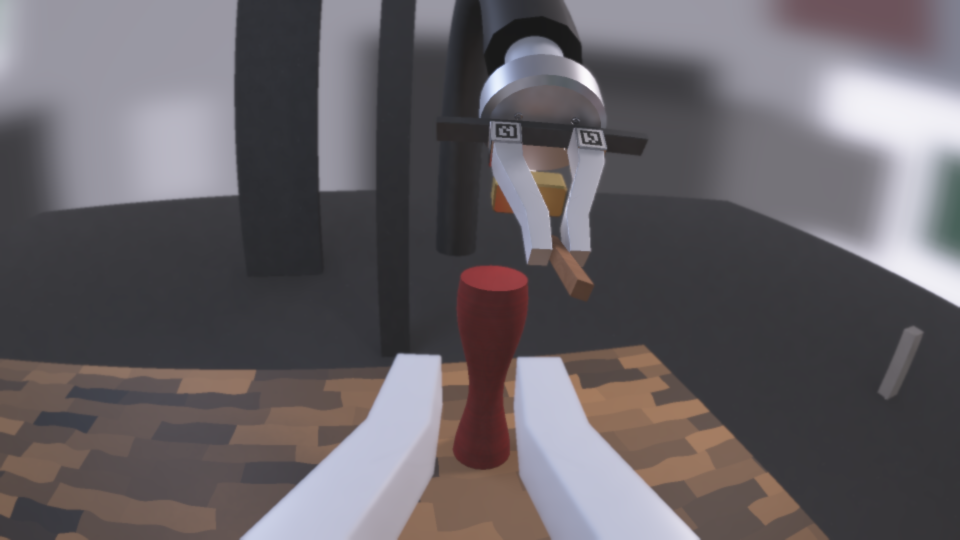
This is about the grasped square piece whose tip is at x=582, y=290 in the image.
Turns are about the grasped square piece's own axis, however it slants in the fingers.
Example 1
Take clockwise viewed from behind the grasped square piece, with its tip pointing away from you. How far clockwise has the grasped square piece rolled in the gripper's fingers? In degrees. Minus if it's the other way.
-17
